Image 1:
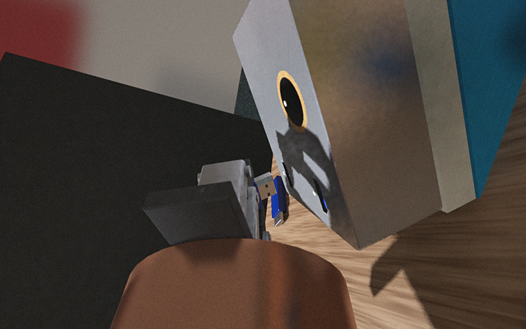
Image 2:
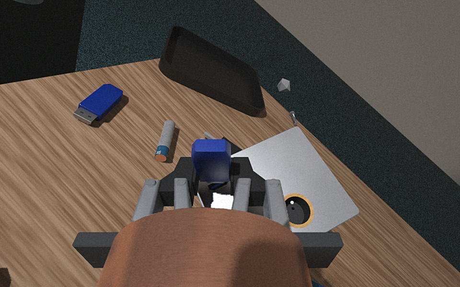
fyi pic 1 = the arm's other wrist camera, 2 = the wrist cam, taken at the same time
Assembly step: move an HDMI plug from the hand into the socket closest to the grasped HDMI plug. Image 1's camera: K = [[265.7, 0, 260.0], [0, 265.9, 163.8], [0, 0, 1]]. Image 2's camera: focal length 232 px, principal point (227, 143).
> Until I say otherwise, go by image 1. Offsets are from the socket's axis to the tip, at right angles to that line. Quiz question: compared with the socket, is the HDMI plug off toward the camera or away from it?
Away from it

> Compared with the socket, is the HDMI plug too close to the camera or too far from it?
Too far

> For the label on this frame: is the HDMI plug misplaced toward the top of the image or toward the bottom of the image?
Bottom

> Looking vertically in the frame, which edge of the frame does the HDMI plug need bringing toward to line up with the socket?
The top edge
